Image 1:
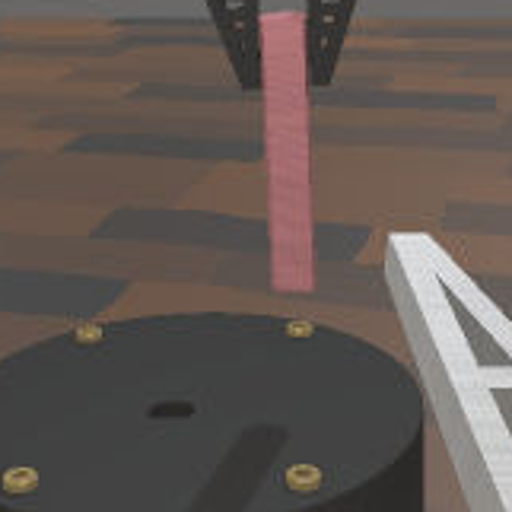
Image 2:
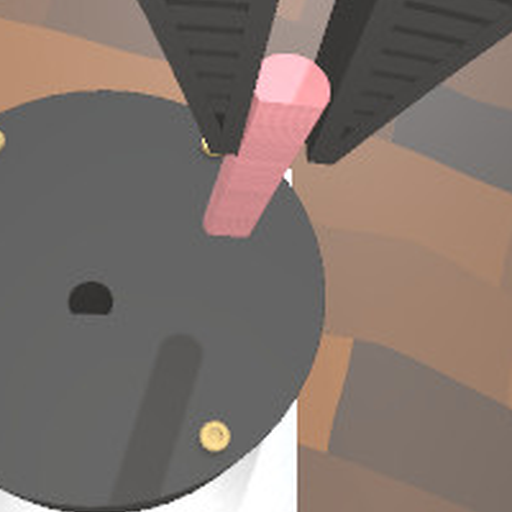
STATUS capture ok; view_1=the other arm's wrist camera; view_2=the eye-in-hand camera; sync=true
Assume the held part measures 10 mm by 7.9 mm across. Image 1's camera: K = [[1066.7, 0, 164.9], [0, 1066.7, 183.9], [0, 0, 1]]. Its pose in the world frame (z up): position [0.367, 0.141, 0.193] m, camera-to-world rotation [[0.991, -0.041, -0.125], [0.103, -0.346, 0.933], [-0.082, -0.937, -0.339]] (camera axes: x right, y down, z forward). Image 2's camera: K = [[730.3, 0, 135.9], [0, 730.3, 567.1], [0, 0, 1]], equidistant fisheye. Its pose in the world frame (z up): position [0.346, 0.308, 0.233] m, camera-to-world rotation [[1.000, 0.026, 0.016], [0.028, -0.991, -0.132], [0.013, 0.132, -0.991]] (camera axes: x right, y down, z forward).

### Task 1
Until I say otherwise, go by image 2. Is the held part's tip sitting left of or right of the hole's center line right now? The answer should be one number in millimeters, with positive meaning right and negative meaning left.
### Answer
27.8
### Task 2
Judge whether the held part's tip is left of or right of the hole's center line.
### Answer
Right
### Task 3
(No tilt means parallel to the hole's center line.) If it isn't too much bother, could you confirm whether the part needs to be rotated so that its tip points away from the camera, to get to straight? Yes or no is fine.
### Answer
No
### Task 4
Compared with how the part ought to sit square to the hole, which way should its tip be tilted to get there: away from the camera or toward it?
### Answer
Toward it
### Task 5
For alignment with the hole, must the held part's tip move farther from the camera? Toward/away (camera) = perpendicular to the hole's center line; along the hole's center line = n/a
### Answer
No
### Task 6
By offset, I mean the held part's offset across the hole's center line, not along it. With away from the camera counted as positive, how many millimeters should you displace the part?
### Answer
-12.0 mm
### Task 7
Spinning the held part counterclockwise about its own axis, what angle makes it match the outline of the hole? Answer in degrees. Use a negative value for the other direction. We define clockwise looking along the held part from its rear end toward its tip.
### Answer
0
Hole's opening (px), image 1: (171, 411)
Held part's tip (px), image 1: (294, 285)
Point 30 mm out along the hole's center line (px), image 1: (161, 285)
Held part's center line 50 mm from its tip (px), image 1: (285, 70)
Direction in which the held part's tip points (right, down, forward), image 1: [0.08, 0.93, 0.37]
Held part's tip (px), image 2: (227, 222)
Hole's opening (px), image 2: (90, 301)
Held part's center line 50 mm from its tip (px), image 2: (275, 121)
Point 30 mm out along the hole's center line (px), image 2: (83, 252)
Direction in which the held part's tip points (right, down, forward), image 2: [-0.01, -0.16, 0.99]
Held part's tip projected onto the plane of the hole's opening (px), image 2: (213, 267)
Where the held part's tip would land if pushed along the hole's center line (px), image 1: (298, 389)
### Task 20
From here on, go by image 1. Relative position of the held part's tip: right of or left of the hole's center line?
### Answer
Right
